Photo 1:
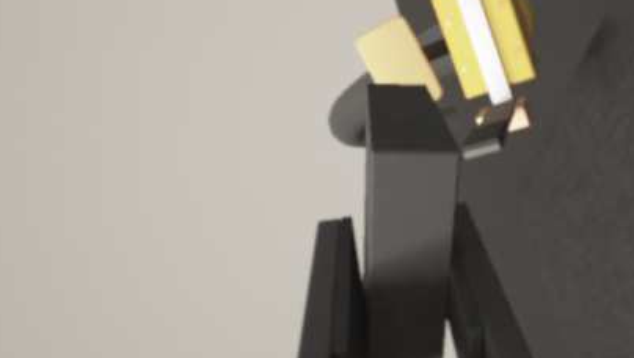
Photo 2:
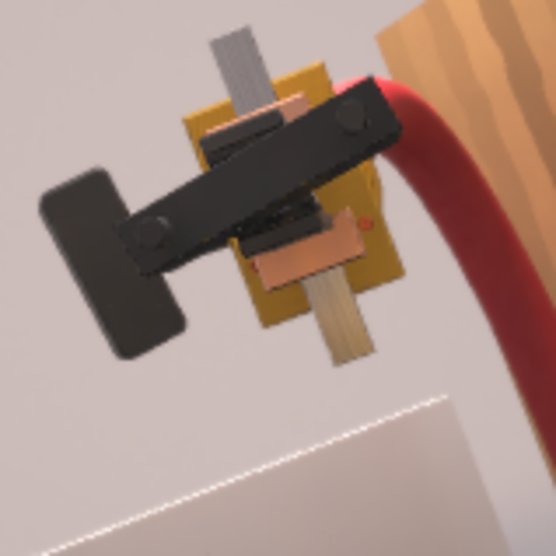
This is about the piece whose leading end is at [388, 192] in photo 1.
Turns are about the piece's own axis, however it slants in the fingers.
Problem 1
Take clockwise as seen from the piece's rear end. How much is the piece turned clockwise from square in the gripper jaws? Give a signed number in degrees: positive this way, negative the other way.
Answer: 9
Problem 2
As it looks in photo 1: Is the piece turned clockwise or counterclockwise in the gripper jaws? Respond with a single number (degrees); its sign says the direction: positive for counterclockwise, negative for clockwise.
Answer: -9
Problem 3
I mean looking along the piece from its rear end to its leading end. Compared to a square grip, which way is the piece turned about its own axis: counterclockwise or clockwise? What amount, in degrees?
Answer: clockwise, 9 degrees
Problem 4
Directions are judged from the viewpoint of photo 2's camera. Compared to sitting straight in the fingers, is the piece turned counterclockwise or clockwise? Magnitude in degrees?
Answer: counterclockwise, 9 degrees
